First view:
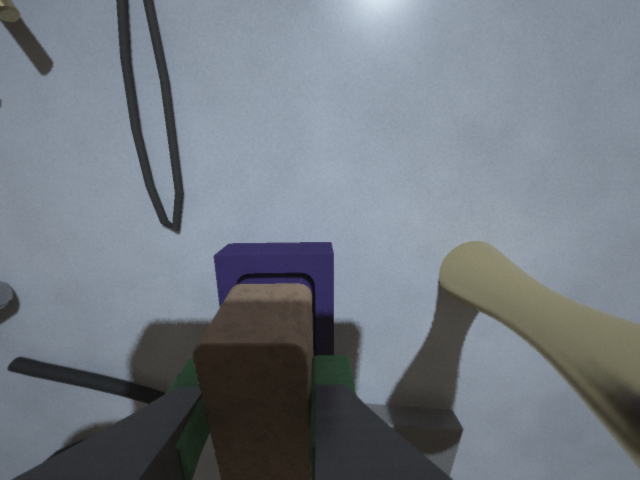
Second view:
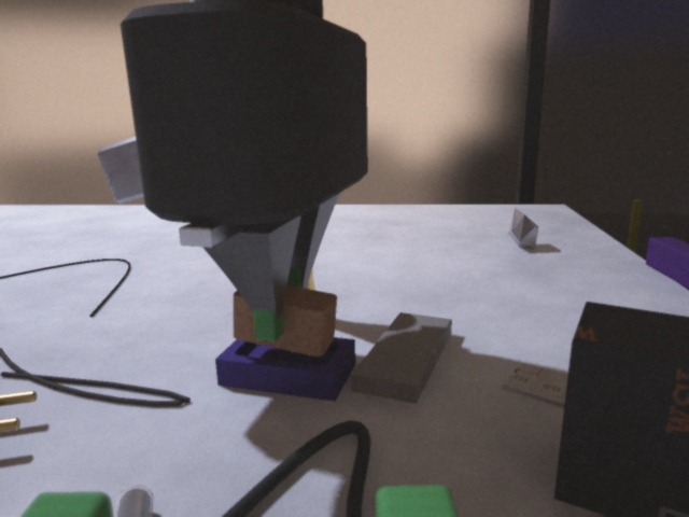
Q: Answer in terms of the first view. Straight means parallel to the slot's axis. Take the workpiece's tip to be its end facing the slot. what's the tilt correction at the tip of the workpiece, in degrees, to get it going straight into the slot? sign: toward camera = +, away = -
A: -6°
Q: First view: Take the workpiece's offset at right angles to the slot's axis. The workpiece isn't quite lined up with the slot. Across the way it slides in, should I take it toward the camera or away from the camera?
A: away
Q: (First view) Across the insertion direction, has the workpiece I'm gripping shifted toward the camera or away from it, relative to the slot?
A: It has shifted toward the camera.
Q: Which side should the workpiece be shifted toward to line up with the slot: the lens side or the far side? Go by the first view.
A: the far side
